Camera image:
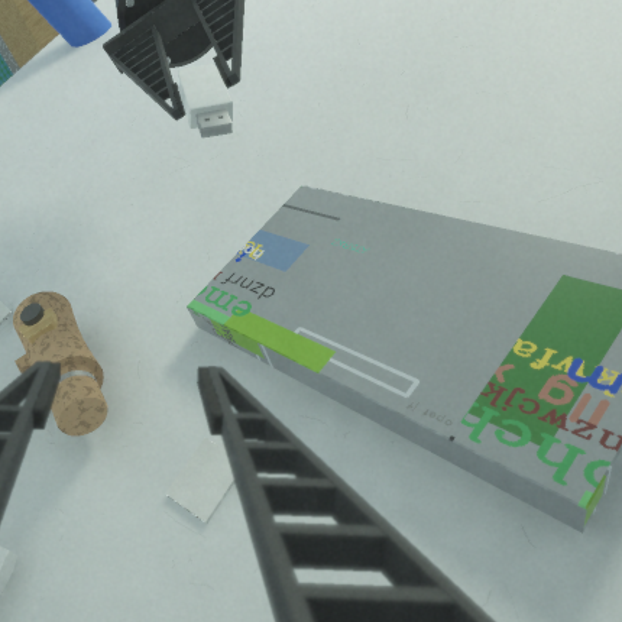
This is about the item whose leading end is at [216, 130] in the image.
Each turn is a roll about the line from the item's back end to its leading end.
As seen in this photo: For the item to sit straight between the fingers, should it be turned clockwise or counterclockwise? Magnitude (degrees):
counterclockwise, 24.7 degrees
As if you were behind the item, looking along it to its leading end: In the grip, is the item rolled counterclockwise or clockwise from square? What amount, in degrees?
counterclockwise, 24.7 degrees
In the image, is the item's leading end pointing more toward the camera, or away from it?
toward
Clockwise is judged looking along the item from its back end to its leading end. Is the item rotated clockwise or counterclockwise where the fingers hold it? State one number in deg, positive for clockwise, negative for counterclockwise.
-24.7
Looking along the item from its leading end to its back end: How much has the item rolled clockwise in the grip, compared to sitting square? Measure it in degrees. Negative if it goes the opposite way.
24.7
